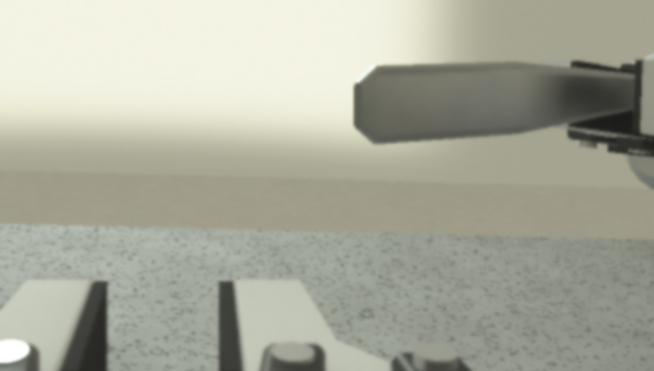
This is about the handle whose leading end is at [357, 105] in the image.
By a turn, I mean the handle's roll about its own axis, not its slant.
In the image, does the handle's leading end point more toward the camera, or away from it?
toward

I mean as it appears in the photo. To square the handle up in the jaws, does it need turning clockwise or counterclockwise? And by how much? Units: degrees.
5° counterclockwise

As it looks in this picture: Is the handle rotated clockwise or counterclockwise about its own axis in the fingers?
clockwise

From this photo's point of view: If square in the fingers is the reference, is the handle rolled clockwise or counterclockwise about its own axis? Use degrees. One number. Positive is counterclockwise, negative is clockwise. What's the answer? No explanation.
-5
